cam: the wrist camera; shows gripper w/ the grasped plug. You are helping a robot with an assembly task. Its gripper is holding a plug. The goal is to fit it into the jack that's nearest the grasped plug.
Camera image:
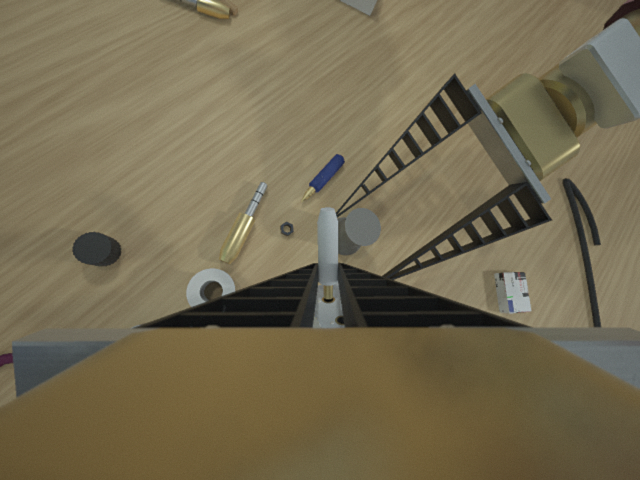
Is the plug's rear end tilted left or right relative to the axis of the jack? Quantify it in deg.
Right, 1°

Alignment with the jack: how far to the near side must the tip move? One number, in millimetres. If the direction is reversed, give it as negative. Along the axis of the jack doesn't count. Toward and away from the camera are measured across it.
-0.1

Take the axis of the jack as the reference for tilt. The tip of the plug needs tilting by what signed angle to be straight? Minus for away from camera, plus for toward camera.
-3°

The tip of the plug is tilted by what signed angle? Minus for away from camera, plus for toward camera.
+3°

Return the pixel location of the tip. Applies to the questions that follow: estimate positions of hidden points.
(328,297)

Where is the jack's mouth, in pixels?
(328,299)

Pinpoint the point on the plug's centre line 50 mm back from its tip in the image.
(327,213)

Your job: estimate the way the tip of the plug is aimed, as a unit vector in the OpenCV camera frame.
[0.02, 0.94, 0.34]

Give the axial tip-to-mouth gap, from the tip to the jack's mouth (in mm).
1.2 mm

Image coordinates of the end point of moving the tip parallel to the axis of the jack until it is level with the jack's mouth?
(328,299)
